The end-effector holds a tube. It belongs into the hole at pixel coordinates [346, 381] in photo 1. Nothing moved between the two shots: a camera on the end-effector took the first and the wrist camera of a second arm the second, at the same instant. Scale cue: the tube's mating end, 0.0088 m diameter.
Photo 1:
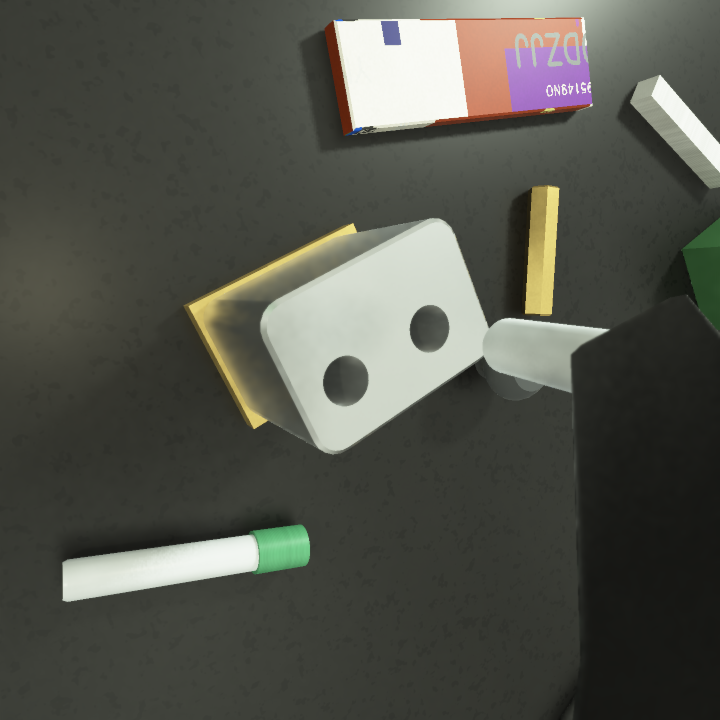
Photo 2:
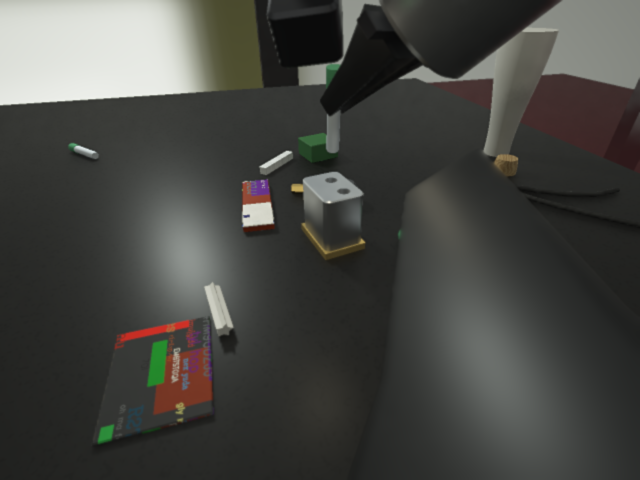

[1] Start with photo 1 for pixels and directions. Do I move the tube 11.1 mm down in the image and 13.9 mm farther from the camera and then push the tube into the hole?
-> Not yet. That move goes the wrong way. Tilt the tube's rear end 3° up in the image and 10° farther from the camera, pivoting on its tip. Move the tube 11.1 mm down in the image and 13.9 mm closer to the camera. Then push it straight in.
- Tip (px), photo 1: (504, 345)
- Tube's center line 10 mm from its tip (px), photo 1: (541, 352)
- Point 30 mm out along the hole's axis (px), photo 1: (442, 408)
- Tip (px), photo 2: (332, 150)
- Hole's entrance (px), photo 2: (343, 191)
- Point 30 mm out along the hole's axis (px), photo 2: (344, 150)
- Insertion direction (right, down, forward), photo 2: [0.02, 0.82, 0.57]
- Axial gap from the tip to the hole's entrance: 24.6 mm
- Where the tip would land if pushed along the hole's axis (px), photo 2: (332, 181)
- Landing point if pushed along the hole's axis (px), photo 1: (418, 335)
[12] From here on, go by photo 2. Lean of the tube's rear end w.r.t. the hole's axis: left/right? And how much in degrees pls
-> 1° right
